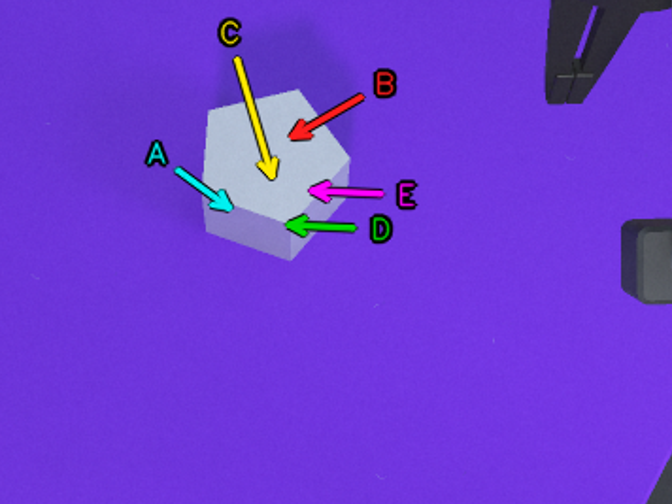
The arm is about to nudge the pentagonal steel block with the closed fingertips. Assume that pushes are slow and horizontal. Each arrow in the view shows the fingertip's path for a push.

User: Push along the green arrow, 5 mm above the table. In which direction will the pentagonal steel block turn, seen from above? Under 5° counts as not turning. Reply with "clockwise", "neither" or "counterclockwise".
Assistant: clockwise

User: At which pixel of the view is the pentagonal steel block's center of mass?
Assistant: [270, 174]

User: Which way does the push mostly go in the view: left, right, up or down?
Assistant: left

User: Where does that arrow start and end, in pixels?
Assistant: From [353, 228] to [289, 225]
